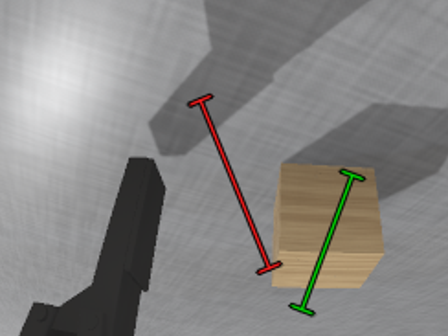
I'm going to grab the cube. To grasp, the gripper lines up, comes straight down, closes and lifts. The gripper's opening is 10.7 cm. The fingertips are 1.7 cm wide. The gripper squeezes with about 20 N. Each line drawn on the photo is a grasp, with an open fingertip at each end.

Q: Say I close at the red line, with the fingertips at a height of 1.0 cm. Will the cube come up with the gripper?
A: No.
